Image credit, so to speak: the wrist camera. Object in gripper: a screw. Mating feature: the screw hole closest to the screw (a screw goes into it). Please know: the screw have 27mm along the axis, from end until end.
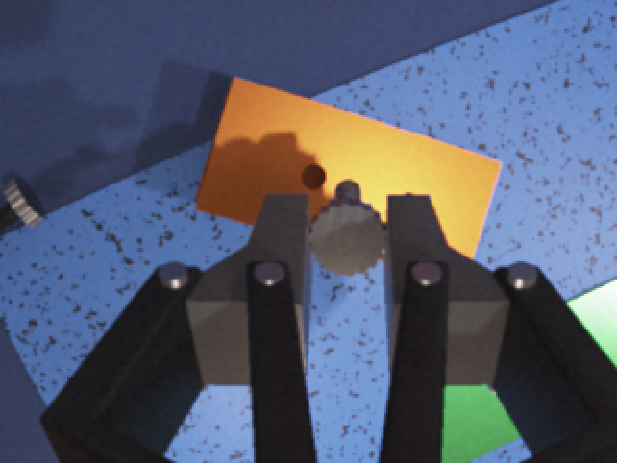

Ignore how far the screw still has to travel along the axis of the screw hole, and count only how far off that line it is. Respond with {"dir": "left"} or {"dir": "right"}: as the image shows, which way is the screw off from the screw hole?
{"dir": "right"}
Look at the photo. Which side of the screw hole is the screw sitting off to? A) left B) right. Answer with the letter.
B
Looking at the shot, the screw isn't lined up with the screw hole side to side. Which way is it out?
Right
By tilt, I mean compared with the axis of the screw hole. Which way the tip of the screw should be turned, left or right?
It should be turned to the left.
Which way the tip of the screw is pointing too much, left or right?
It points too much to the right.
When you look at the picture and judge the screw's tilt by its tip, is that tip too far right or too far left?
The tip is too far right.
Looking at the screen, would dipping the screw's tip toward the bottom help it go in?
Yes
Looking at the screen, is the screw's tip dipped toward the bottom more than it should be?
No
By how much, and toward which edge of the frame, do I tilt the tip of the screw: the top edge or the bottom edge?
13.5° toward the bottom edge
